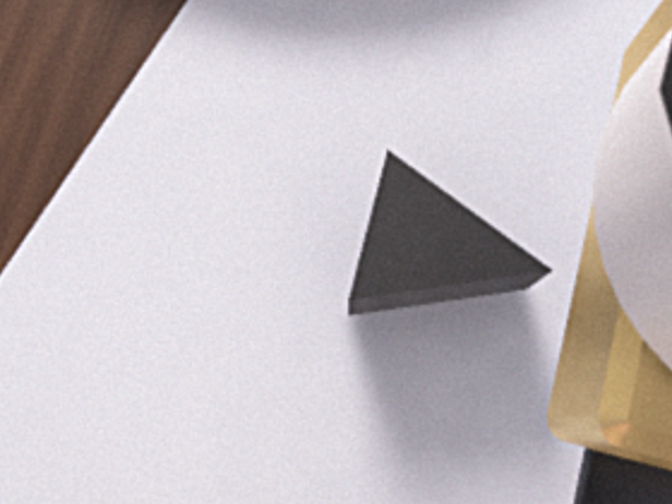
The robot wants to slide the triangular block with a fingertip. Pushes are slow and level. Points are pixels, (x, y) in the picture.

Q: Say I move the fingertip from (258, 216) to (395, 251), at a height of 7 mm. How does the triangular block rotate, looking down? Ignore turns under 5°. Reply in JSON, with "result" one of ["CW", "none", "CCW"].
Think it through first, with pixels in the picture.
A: In the picture, it goes mostly right.
The center of mass is at (424, 251). Projected to the push's height, it's at (421, 257).
The push's line passes through the center of mass.
Pushing right, through the center of mass, slides it with almost no turn.
Answer: {"result": "none"}
